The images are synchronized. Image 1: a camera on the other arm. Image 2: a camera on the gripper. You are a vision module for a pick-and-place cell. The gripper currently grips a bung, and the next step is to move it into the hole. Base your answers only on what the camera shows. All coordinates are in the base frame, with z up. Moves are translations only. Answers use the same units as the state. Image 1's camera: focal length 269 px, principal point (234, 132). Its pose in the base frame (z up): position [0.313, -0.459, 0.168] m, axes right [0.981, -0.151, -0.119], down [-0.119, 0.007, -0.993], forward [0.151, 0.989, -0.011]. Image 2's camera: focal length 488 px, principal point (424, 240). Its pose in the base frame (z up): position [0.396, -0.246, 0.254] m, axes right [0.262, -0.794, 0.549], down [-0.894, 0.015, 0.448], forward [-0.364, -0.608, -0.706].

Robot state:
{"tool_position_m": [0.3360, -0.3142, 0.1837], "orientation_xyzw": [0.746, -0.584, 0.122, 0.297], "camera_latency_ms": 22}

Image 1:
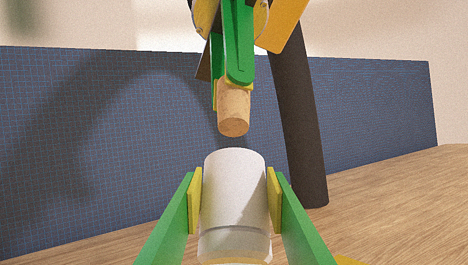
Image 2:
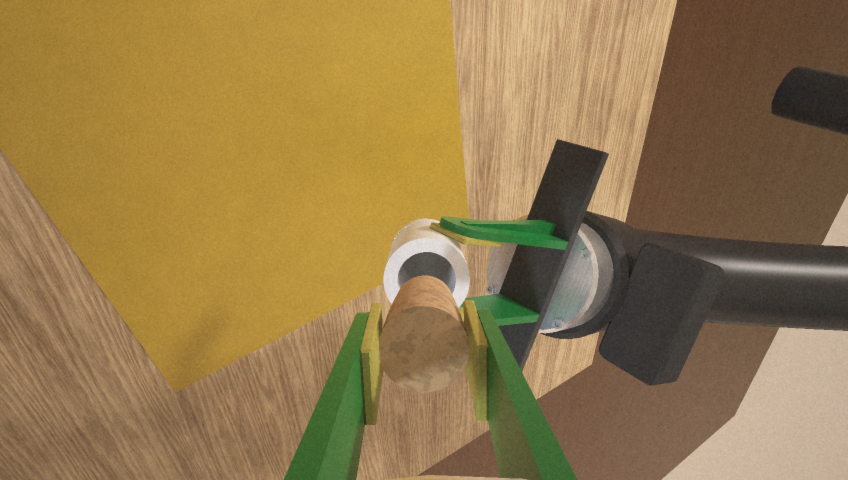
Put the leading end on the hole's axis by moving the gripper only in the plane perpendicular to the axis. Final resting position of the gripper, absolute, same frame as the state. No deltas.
[0.3364, -0.3148, 0.1841]
